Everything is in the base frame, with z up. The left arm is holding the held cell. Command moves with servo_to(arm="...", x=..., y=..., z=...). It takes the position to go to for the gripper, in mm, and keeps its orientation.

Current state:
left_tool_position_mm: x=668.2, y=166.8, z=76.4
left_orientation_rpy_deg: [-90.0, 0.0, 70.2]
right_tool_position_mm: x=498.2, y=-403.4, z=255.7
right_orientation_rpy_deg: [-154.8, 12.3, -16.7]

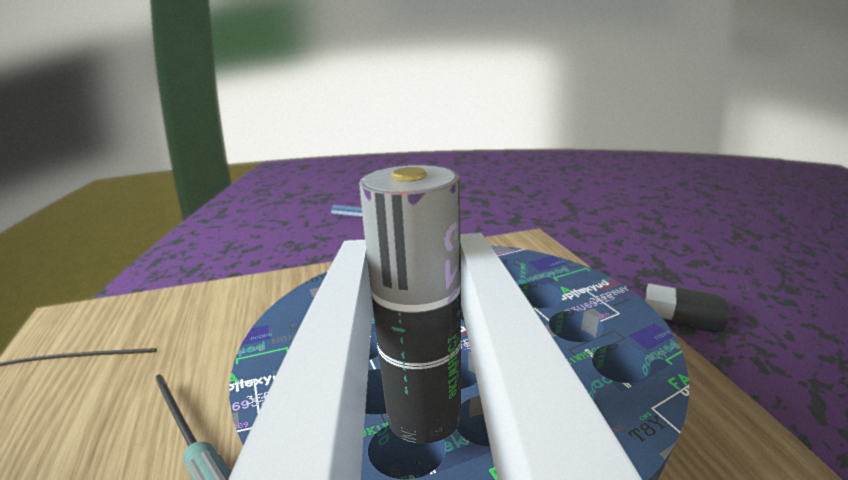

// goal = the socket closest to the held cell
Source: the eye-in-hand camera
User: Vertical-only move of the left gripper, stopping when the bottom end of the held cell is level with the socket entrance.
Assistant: servo_to(arm="left", x=668.2, y=166.8, z=68.4)
